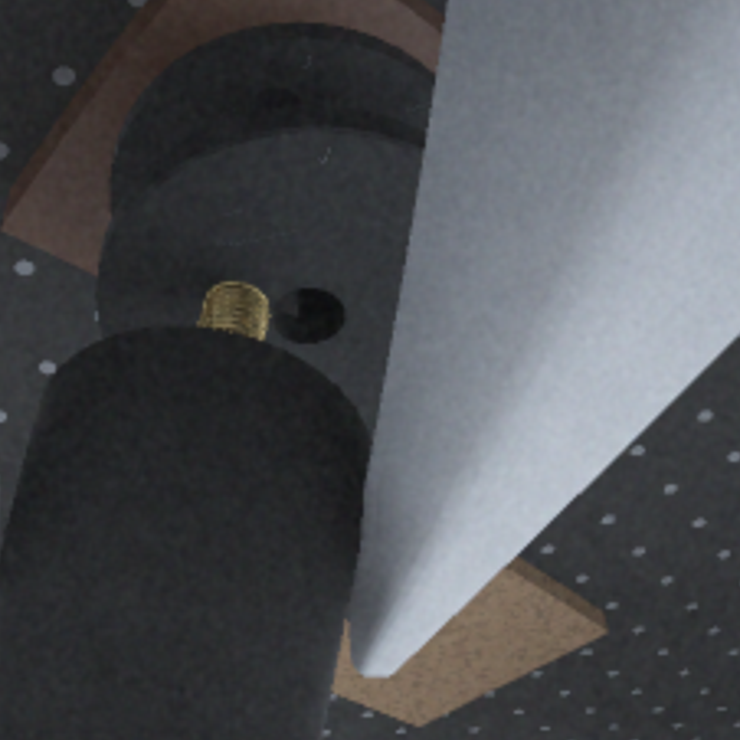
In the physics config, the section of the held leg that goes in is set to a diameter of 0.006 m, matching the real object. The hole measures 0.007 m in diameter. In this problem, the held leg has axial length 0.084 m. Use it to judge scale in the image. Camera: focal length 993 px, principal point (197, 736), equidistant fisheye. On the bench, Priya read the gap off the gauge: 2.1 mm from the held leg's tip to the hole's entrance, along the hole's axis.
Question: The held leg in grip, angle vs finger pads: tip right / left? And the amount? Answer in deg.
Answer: right, 9 degrees
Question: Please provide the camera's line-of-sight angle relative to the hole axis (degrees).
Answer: 40 degrees
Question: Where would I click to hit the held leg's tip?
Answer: (237, 304)
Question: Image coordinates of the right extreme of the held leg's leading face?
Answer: (269, 305)
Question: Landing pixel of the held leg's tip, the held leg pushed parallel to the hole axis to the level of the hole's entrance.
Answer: (237, 290)
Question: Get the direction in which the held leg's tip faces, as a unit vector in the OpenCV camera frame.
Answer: [0.17, -0.89, 0.43]
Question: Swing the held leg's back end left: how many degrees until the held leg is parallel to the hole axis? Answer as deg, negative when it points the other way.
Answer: -9
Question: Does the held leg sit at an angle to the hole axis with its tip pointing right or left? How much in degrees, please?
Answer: right, 9 degrees
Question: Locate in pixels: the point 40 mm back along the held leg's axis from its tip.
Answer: (150, 691)
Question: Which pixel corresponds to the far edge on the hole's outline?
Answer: (309, 344)
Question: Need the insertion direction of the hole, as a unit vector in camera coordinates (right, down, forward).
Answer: [0.00, -0.90, 0.44]
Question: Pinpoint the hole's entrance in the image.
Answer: (308, 316)
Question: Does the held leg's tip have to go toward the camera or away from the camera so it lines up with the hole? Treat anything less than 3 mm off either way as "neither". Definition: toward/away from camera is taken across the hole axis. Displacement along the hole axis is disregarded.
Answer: away
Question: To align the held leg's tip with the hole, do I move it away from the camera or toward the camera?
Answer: away
